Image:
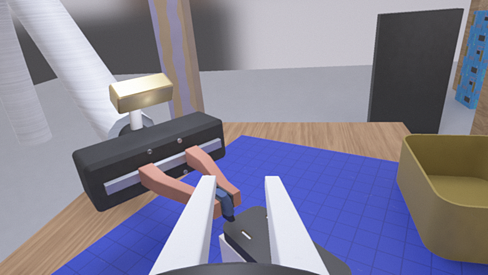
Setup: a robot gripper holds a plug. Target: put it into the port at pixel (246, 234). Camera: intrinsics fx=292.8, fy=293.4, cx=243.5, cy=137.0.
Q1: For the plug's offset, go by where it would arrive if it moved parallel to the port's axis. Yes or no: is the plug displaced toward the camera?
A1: No

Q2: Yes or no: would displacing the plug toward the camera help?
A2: Yes

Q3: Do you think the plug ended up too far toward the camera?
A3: No

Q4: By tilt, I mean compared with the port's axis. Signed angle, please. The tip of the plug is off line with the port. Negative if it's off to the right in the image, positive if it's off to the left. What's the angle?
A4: -8°

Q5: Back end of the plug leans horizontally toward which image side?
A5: Left

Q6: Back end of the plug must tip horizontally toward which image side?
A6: Right

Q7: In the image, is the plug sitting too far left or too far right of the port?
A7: Left
